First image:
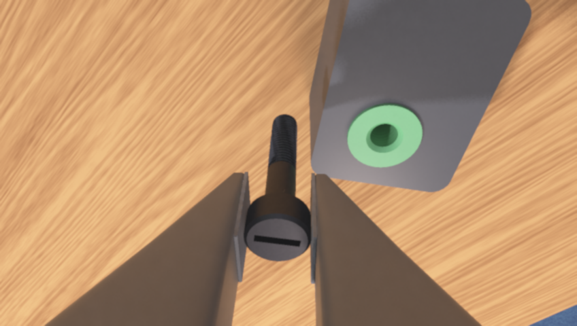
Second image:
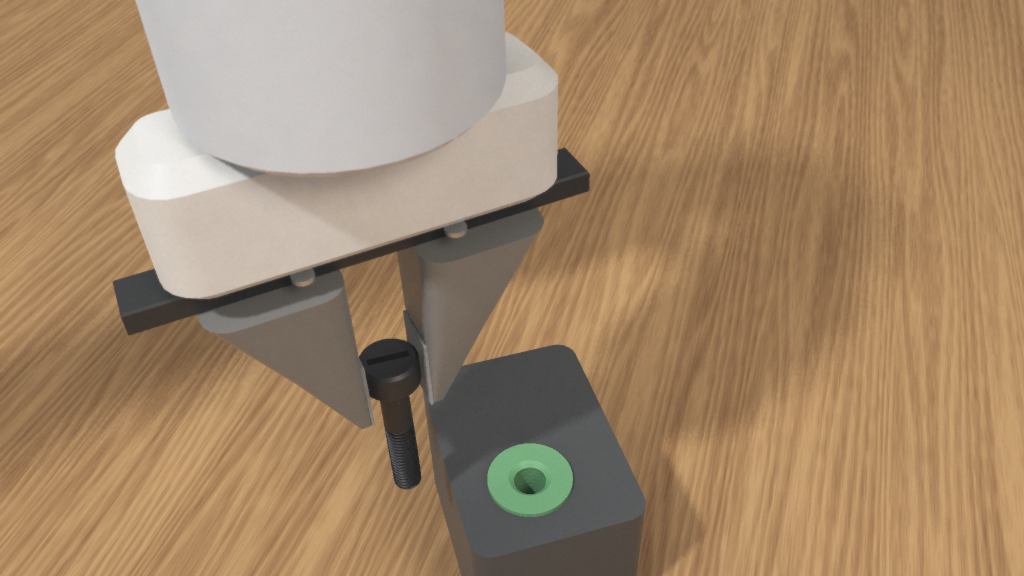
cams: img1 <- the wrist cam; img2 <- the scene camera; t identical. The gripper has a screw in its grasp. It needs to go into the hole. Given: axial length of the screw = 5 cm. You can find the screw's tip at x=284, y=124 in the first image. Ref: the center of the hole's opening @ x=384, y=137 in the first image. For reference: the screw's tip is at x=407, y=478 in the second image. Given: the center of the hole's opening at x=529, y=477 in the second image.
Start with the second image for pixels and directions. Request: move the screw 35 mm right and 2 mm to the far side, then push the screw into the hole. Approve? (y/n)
Yes. It's already straight, so go ahead.
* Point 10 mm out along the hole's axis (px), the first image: x=389, y=154
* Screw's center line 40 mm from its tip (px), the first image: x=279, y=211
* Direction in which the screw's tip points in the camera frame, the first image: [0.03, -0.59, 0.80]
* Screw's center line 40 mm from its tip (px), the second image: x=392, y=384
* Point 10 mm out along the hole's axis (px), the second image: x=529, y=456
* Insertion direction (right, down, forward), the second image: [0.03, 0.74, 0.67]
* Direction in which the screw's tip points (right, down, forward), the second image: [0.03, 0.74, 0.67]
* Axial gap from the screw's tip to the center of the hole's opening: 8 mm
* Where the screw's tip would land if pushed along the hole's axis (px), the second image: x=410, y=495
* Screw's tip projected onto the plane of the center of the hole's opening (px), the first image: x=285, y=111

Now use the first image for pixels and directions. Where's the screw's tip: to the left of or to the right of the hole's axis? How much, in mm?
Left, 32 mm

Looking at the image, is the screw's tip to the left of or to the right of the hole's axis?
Left
